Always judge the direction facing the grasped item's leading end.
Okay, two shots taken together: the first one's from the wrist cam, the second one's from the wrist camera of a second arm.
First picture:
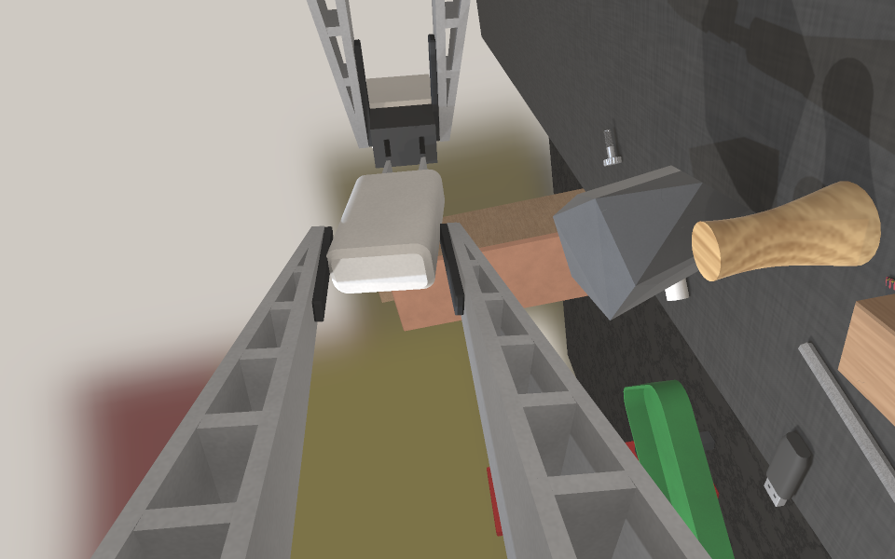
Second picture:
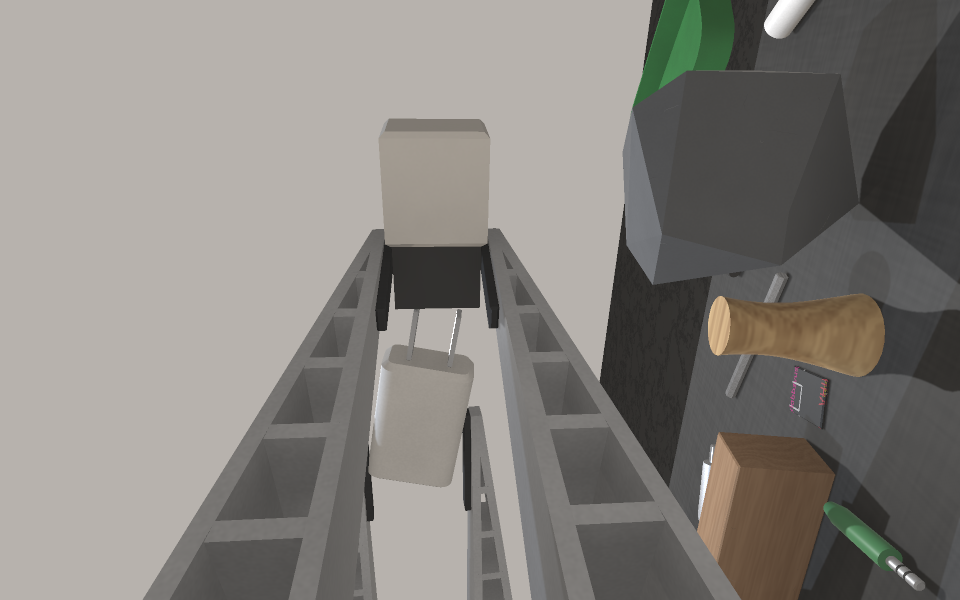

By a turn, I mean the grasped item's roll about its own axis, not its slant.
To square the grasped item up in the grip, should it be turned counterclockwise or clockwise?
Counterclockwise

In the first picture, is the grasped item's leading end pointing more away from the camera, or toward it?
Away
